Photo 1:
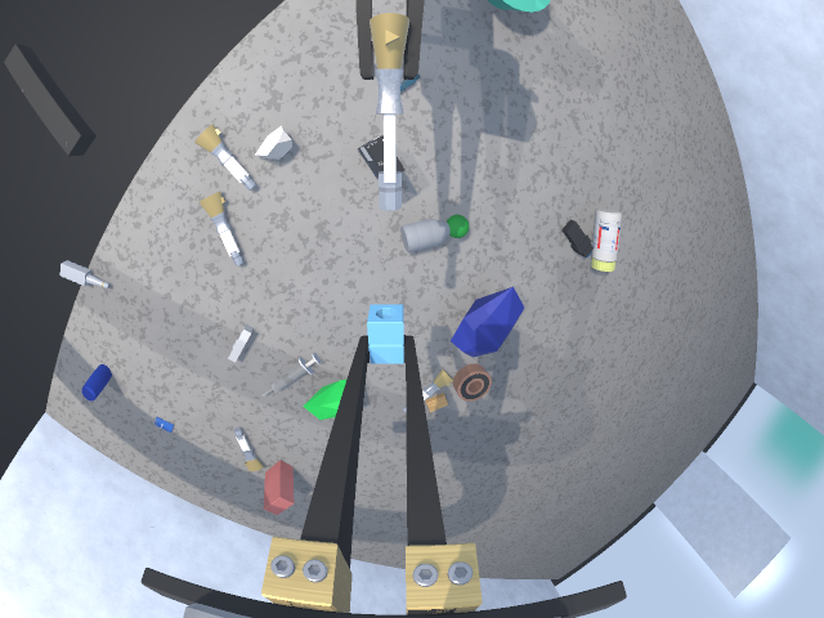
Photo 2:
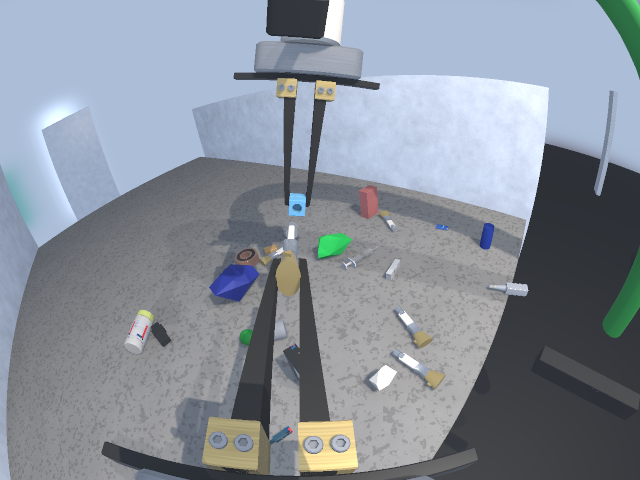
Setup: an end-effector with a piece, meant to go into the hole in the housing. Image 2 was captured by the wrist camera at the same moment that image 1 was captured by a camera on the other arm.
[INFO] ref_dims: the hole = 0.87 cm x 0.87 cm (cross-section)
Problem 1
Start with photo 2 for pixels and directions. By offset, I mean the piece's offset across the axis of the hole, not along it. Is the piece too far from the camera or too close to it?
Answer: Too close to the camera, by 2.4 mm.
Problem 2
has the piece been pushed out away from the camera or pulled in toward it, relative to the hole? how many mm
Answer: pulled in toward the camera, 2.4 mm
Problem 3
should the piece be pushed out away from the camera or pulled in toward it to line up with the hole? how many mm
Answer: pushed out away from the camera, 2.4 mm
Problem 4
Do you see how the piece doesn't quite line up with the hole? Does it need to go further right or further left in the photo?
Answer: It needs to go further right.
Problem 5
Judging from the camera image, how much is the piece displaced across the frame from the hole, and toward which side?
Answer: 3.1 mm toward the left
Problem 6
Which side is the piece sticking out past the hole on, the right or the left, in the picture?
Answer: left
